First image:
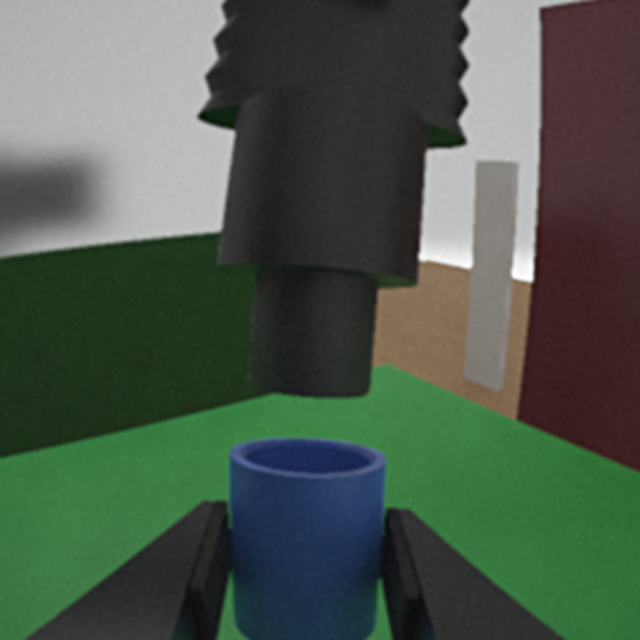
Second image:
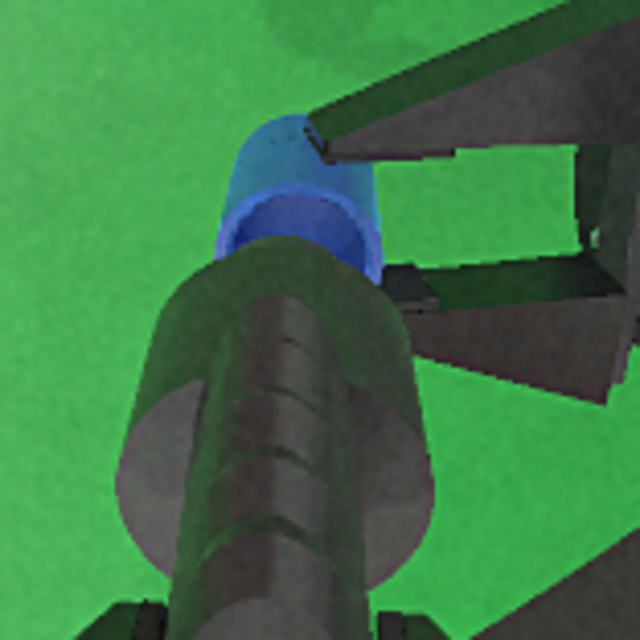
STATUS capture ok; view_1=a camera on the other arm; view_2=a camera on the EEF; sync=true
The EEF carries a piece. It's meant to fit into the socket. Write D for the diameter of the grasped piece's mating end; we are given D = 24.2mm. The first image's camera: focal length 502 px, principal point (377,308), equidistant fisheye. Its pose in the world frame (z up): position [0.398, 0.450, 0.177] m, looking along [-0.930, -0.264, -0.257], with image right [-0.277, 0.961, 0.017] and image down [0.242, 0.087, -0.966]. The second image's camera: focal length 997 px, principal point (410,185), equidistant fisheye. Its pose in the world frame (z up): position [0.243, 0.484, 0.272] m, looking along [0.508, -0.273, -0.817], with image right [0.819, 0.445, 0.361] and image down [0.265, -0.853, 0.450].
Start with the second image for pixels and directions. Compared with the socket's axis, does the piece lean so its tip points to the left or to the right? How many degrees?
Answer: 1° left
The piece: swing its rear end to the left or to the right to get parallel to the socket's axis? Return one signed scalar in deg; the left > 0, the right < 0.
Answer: 1
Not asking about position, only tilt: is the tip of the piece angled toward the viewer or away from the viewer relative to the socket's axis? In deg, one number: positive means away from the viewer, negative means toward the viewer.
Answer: 1
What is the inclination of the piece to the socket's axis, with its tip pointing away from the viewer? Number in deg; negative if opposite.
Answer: 1
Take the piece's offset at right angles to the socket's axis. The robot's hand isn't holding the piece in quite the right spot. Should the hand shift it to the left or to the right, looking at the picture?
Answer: It should shift it to the right.
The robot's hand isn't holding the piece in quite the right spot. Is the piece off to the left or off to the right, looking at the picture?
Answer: It's off to the left.
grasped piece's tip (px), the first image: (309,389)
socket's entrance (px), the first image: (308,454)
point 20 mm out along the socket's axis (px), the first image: (312,352)
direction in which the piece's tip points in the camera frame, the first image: [-0.08, 1.00, -0.04]
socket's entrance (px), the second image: (298,261)
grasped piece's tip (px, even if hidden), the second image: (283,297)
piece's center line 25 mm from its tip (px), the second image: (279,377)
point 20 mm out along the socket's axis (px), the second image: (295,318)
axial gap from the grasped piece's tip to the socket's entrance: 13 mm
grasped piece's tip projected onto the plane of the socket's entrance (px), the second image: (286,262)
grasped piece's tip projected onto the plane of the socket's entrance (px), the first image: (306,451)
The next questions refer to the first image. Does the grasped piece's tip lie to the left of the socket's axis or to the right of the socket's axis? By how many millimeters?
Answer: 0 mm
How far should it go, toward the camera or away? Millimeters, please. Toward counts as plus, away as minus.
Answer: +2 mm
